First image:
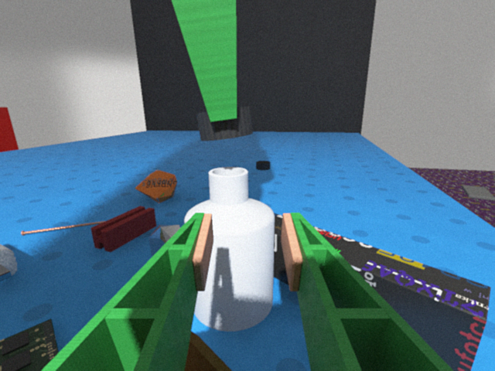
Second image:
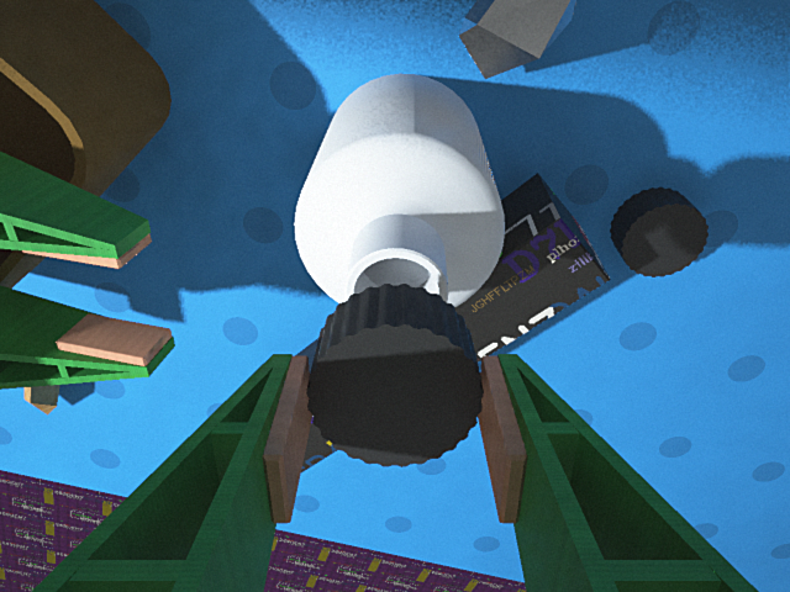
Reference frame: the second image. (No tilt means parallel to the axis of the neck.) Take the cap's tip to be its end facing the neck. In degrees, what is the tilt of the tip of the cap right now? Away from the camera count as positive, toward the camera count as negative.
+7°

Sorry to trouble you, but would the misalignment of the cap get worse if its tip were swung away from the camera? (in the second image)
Yes
